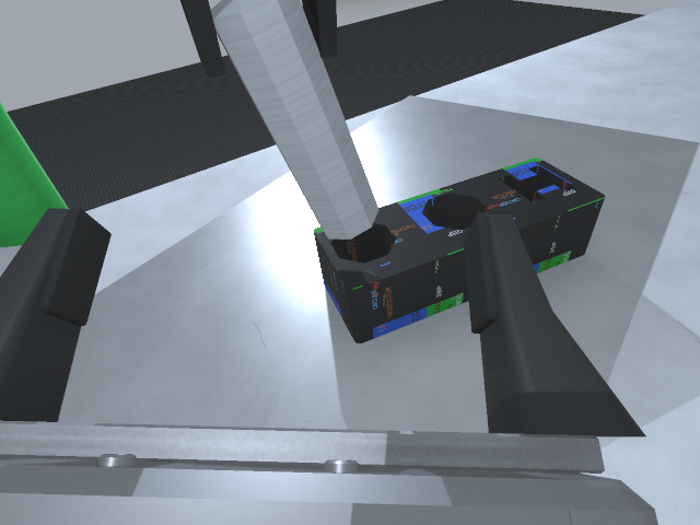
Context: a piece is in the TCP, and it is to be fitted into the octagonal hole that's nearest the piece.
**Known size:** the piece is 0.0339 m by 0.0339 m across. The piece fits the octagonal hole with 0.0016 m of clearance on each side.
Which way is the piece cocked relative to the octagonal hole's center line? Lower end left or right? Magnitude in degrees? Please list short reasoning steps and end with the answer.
Lower end at [349, 217]
50 mm back along its center line: [316, 147]
If it were straight, that would be at [339, 137]
The difference has a component of 23.0 px left
At about 1.98 px/mm, that's 23.0 / 1.98 = 11.6 mm
Its tail end leans asin(11.6 / 50) = 13° that way, so its lower end points right
Answer: Right, 13 deg

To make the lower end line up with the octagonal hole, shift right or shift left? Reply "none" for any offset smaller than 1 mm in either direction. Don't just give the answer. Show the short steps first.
Lower end at [349, 217], octagonal hole at [363, 241]
Gap along the axis ≈ 18.5 mm
Pushed straight in, it lands at [352, 242]
Its miss has a component of 11.3 px left
Scale that way ≈ 1.62 px/mm
Offset = 11.3 / 1.62 = 7.0 mm
Answer: Right

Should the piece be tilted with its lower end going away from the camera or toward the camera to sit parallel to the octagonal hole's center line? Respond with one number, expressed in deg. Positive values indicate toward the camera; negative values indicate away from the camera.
6
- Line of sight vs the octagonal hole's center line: 52 deg
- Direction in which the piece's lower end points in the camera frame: [0.32, 0.63, 0.70]
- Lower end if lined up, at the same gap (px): [360, 216]
